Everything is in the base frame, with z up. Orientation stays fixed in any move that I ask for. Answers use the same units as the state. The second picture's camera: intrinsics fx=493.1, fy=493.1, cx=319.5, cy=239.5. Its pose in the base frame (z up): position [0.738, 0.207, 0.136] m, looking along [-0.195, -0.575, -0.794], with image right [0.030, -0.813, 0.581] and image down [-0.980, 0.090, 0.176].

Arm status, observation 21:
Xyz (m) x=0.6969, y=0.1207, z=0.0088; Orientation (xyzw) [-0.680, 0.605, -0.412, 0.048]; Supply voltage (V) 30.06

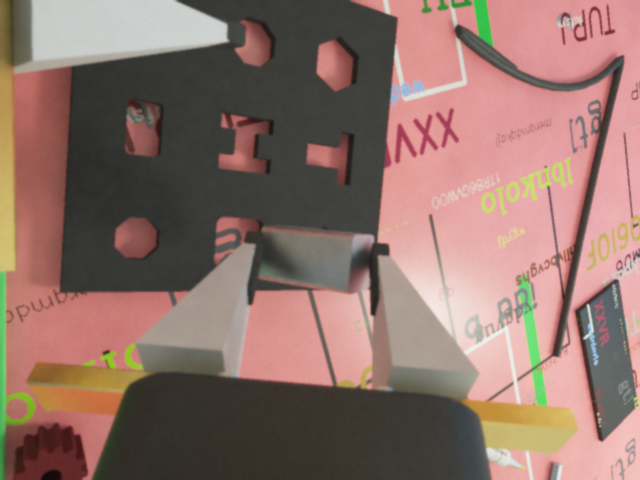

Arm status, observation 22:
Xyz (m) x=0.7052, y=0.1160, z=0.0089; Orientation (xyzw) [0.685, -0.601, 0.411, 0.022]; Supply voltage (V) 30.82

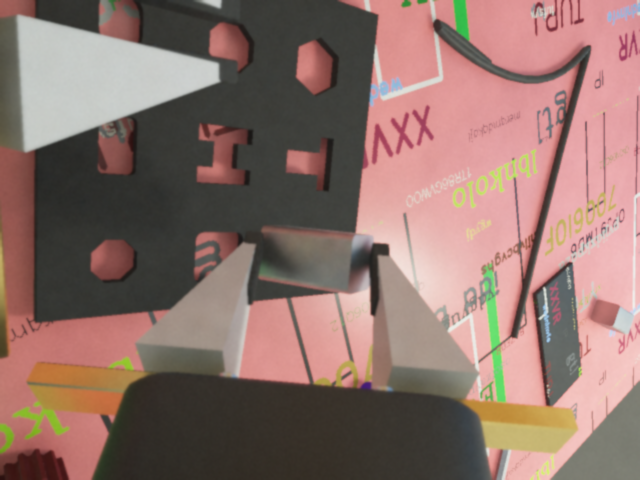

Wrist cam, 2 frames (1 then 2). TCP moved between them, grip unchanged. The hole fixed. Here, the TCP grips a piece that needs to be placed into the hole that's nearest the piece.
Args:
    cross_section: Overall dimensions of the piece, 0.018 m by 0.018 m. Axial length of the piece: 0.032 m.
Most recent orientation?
[0.685, -0.601, 0.411, 0.022]
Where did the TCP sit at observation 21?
x=0.6969, y=0.1207, z=0.0088
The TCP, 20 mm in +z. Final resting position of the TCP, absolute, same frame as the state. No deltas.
x=0.7052, y=0.1160, z=0.0289
